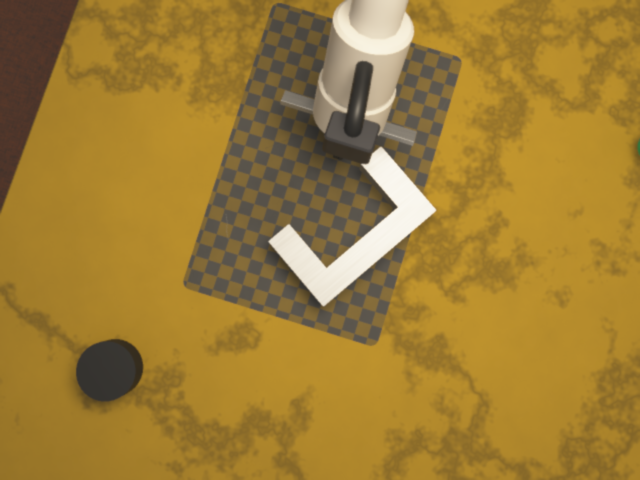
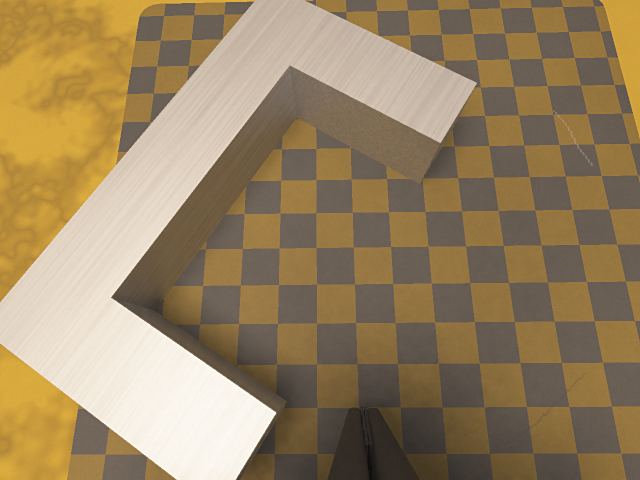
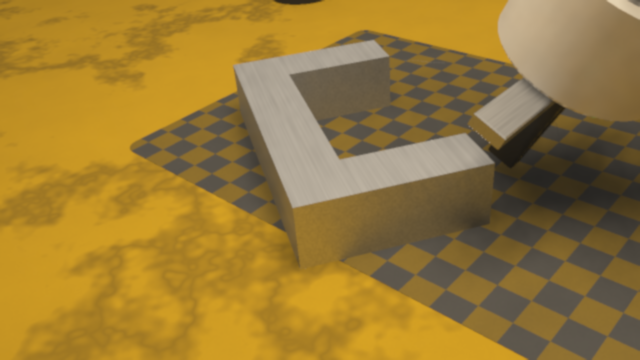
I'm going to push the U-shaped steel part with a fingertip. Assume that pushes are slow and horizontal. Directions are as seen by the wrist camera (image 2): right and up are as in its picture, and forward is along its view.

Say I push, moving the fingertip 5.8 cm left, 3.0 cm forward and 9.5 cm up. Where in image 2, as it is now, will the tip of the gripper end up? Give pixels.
[196, 132]

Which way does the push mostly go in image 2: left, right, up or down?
up

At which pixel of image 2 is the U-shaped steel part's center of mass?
[232, 198]

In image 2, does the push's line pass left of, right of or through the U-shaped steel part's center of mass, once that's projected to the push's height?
Through it

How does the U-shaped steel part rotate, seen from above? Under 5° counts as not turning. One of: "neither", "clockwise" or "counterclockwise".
neither

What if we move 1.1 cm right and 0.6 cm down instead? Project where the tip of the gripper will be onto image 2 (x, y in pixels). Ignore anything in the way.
[399, 447]

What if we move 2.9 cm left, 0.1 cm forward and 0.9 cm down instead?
[264, 454]
